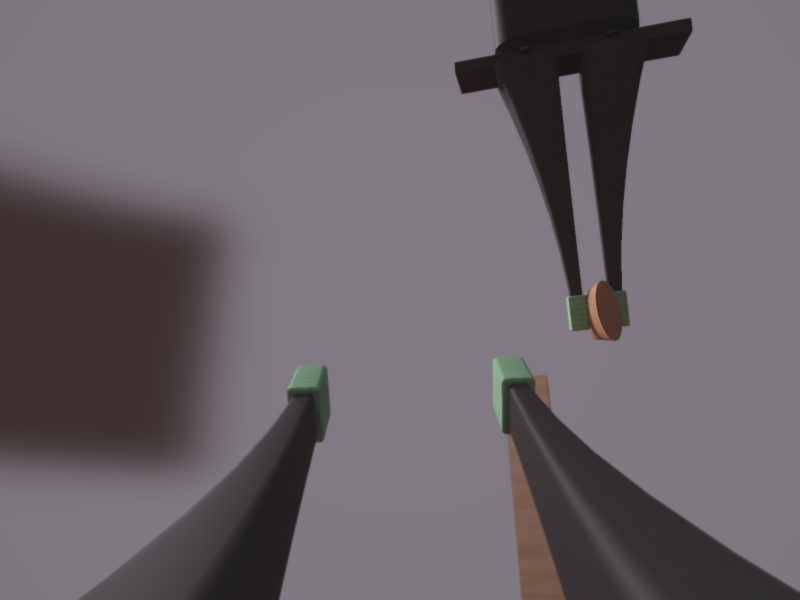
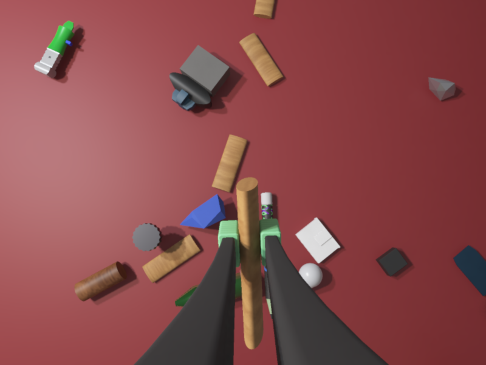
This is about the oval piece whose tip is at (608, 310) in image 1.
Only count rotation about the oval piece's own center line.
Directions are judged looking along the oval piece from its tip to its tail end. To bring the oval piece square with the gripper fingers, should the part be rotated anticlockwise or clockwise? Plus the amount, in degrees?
6° clockwise

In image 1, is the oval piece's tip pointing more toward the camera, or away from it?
Toward

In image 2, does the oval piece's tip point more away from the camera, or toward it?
Away

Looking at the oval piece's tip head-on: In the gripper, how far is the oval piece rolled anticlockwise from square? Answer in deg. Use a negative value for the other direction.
6

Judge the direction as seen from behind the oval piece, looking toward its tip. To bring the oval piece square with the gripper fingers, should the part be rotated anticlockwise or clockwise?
Anticlockwise

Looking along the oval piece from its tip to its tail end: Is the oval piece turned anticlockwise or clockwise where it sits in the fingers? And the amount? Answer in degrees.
6° anticlockwise
